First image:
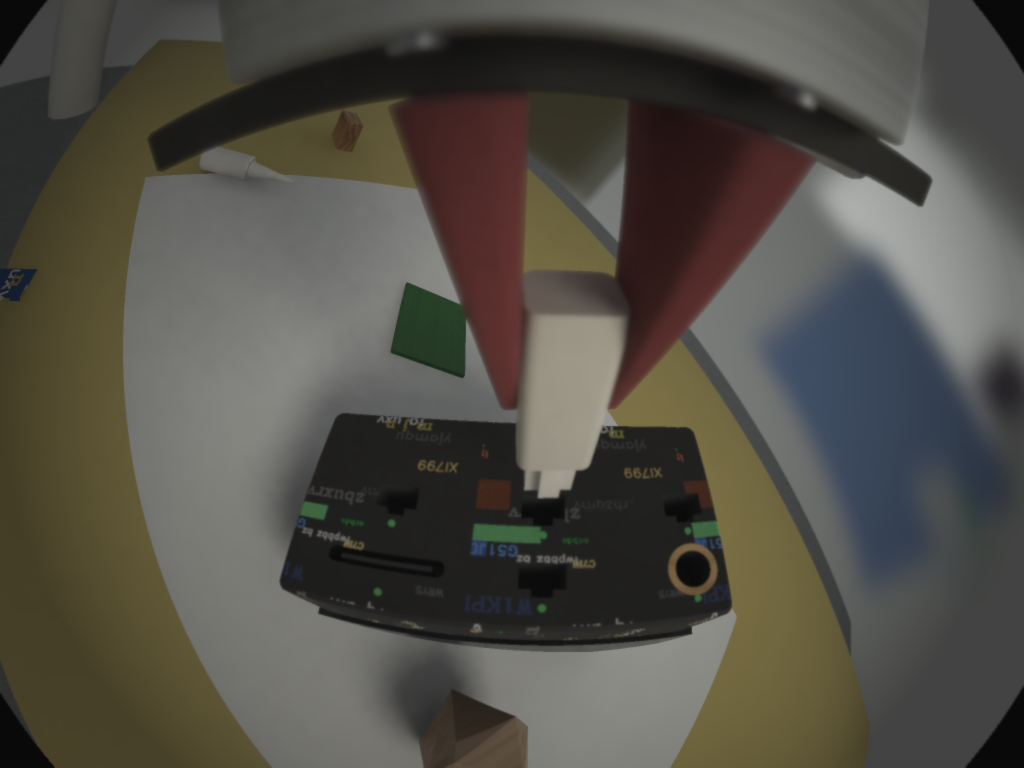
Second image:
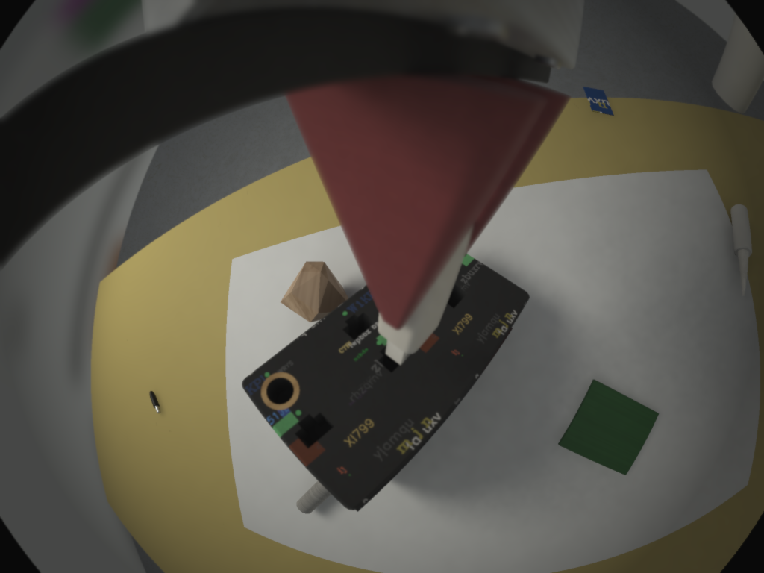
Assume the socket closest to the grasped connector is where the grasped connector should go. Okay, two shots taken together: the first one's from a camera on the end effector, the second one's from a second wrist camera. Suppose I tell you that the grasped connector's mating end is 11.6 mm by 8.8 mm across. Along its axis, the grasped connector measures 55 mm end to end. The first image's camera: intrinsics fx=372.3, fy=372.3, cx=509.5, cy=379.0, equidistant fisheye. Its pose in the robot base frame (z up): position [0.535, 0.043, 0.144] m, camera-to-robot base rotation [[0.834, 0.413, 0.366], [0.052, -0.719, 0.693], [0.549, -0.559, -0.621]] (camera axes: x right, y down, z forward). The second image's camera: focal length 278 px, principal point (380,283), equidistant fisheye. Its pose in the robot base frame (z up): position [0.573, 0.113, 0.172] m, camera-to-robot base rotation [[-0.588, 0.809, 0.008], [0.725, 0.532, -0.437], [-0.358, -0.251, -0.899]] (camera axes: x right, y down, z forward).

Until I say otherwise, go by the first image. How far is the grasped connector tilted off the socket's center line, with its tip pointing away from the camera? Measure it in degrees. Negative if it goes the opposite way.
-1

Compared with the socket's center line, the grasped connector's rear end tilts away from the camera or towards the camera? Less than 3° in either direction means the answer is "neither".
neither

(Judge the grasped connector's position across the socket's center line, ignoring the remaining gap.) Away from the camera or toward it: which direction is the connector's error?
Away from the camera.

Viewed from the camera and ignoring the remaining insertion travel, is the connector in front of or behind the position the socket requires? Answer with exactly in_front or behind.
behind
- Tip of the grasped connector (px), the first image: (546,479)
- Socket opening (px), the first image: (543,506)
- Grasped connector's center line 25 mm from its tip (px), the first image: (556,417)
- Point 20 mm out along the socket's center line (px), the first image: (549,471)
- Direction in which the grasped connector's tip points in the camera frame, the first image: [0.00, 0.71, 0.70]
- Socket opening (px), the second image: (395,356)
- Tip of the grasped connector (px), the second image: (403,348)
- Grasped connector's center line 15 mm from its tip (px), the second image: (408,326)
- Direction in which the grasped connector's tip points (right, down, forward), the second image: [-0.04, 0.64, 0.77]
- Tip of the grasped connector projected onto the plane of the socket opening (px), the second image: (400,361)
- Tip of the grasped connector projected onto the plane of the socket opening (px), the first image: (543,497)

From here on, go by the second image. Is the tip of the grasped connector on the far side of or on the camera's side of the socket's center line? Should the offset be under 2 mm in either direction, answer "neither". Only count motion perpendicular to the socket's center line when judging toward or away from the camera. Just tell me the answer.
neither

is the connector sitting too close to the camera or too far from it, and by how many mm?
too close to the camera, 1.6 mm
